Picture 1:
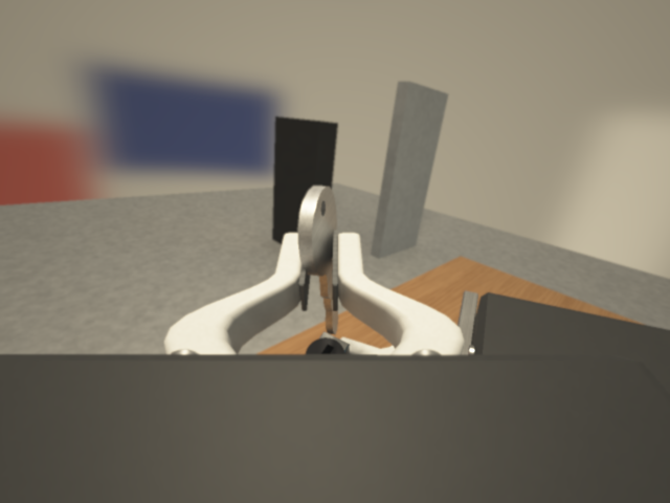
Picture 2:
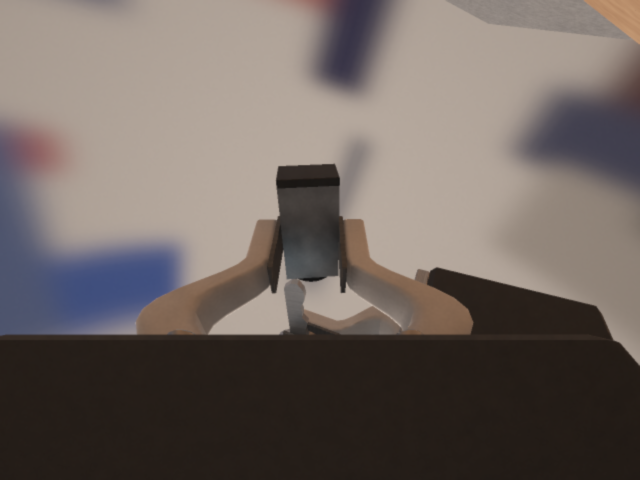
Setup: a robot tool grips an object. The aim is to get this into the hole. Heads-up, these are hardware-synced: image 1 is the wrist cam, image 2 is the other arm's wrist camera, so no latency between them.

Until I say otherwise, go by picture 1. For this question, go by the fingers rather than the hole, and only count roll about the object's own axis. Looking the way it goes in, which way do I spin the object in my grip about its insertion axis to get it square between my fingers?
Counterclockwise
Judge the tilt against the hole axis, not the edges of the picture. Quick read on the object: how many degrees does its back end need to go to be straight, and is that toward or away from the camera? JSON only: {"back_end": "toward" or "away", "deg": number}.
{"back_end": "toward", "deg": 2}
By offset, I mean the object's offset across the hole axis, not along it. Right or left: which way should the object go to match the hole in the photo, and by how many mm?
Left, 3.1 mm
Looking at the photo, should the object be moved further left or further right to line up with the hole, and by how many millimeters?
Further left, 3.1 mm
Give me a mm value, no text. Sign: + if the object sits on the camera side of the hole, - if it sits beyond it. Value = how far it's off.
-5.4
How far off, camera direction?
5.4 mm too far from the camera.
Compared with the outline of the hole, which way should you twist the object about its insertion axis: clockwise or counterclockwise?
Twist it clockwise.
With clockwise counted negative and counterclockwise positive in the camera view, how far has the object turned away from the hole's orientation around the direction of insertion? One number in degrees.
+16°
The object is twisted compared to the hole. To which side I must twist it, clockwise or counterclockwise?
Clockwise
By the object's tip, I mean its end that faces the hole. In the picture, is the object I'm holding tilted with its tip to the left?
No
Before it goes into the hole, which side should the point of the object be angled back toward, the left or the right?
It should be angled back toward the left.
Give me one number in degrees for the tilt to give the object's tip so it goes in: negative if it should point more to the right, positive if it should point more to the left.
+4°
